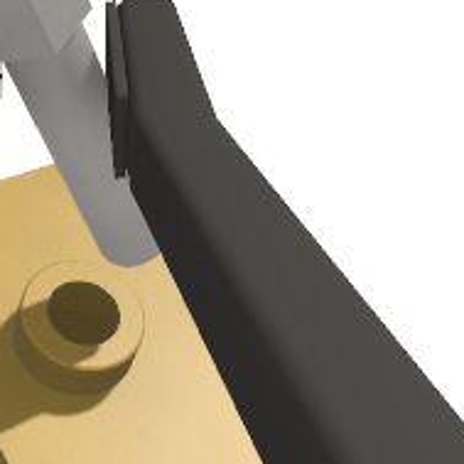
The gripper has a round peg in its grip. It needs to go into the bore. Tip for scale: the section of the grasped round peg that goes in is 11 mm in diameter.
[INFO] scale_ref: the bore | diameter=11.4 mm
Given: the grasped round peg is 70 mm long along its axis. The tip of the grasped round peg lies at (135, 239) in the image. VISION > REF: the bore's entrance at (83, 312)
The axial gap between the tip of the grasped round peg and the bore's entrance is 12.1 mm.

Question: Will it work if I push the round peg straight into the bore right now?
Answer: No. Swing the round peg's upper end 26° right and 14° to the far side, pivoting on its leading end. Shift the round peg 3.3 mm left and 6.7 mm to the near side. Then push it straight in.
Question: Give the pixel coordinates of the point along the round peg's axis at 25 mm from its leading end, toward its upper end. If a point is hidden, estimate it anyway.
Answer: (88, 138)
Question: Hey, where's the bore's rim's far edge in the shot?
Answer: (95, 284)
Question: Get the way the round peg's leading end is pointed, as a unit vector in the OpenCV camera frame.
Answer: [0.28, 0.68, 0.68]
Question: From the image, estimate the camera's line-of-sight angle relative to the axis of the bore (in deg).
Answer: 36
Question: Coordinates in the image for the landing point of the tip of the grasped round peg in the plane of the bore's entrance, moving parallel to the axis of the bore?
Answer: (116, 287)
